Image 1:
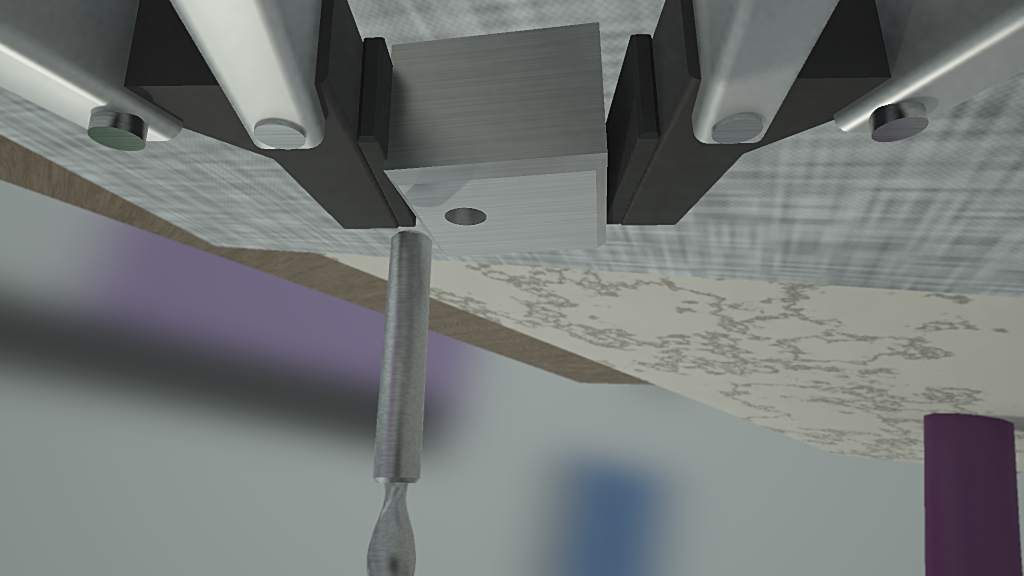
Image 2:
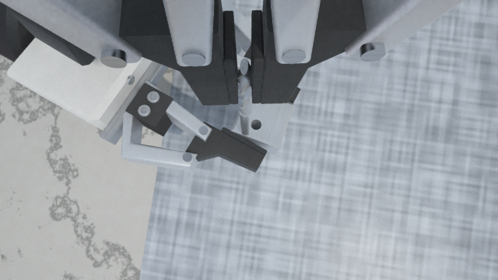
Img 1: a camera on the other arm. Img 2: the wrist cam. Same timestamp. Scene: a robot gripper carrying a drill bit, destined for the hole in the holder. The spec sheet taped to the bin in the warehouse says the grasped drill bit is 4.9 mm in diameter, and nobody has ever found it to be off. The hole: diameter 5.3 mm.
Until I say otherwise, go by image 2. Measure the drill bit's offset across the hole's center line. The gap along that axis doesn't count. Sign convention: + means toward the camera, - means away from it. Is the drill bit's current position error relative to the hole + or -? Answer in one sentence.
The error is +.

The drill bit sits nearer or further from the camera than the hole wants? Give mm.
Nearer, 5.0 mm.

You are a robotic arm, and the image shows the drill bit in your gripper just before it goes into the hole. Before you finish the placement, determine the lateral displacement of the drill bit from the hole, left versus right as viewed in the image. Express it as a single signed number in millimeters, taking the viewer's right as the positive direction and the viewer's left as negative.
-4.5 mm

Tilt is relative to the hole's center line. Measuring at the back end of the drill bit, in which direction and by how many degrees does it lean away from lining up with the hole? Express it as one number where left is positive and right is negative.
+2°

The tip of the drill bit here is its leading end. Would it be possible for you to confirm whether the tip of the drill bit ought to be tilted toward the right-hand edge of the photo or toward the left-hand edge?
It ought to be tilted toward the left-hand edge.
